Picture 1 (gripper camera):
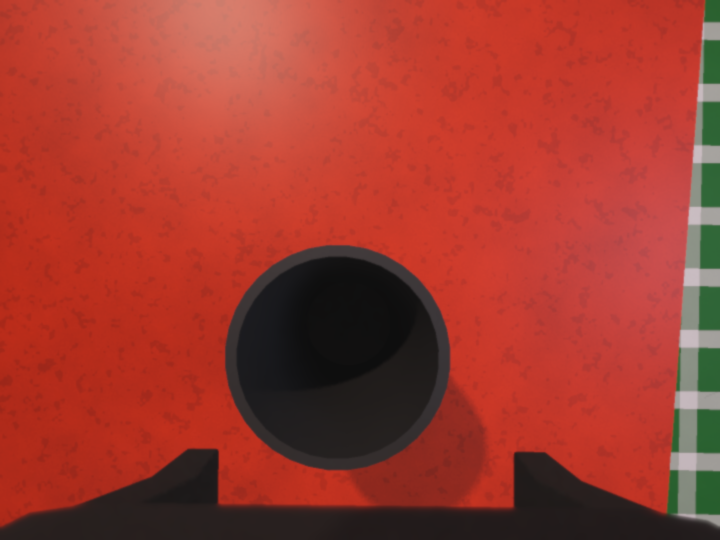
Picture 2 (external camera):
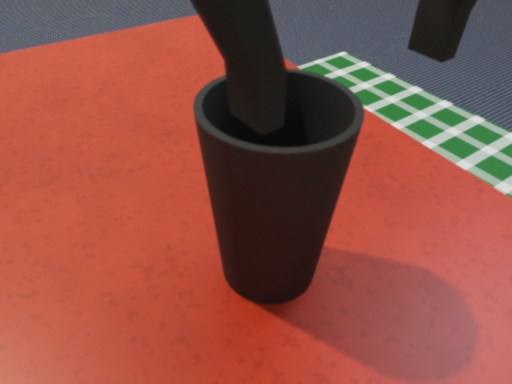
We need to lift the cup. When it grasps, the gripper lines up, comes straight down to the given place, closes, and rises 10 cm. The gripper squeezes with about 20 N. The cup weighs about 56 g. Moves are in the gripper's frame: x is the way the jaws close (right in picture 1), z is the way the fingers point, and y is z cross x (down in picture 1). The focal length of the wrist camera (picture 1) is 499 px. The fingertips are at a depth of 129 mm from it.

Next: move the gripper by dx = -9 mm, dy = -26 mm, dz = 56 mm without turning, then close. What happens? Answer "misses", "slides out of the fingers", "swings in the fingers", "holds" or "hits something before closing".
holds
